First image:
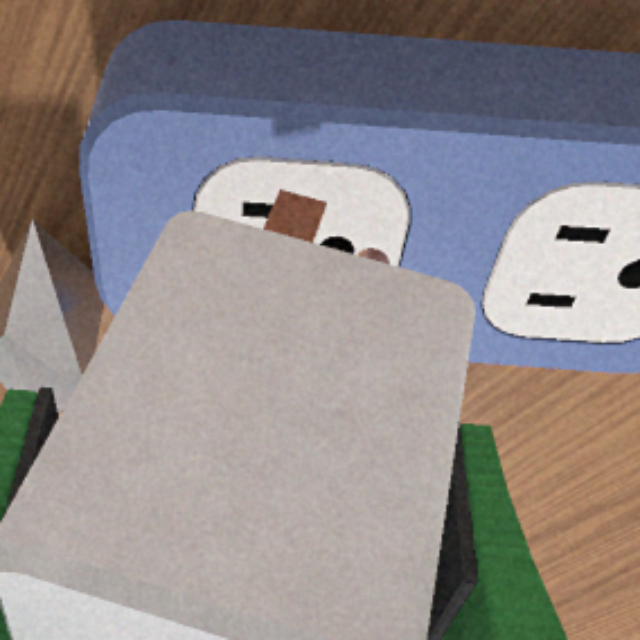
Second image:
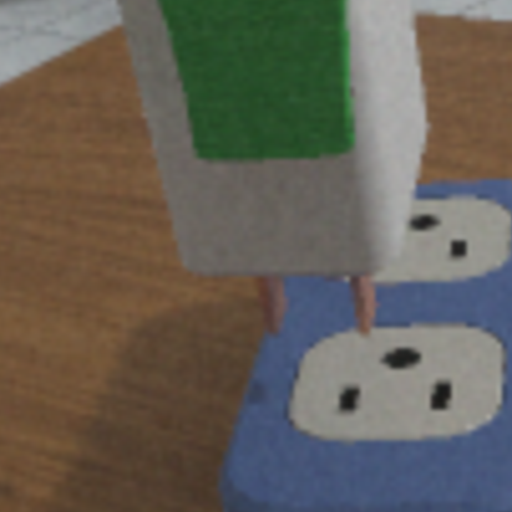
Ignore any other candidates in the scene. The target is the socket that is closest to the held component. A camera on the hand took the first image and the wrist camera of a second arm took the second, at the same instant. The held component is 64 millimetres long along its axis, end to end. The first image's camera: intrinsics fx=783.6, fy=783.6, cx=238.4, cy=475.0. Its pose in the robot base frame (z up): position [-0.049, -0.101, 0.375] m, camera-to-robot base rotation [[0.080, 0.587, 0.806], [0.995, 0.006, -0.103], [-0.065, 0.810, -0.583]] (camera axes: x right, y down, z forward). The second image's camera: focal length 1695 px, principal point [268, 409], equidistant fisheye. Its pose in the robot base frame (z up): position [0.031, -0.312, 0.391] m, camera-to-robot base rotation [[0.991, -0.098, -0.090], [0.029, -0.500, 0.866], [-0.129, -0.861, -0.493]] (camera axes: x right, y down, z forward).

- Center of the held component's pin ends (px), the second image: [329, 298]
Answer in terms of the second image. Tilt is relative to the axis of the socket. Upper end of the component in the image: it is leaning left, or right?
left
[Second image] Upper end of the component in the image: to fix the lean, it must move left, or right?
right
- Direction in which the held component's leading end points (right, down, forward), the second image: [0.17, 0.74, 0.66]
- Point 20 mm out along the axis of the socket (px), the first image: [294, 341]
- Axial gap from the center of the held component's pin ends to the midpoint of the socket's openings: 1.1 cm
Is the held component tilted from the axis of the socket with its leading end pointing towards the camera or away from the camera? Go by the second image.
Away
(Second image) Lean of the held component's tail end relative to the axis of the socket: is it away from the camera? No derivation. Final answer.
No
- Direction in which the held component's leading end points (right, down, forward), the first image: [0.27, -0.77, 0.58]
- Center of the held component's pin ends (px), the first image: [330, 249]
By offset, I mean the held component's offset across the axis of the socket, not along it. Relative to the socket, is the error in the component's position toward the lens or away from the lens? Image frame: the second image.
Away from the lens
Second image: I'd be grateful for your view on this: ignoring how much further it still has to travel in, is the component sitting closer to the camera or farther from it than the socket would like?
farther
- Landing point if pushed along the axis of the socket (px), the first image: [330, 200]
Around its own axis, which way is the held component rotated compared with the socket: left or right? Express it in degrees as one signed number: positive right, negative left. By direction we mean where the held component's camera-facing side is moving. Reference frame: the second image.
-5
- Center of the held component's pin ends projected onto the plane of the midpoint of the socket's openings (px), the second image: [337, 367]
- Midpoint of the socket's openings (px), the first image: [297, 248]
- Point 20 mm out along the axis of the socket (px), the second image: [383, 247]
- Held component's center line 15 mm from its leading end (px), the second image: [312, 210]
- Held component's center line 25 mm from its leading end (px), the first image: [287, 377]
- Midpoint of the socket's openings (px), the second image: [397, 378]
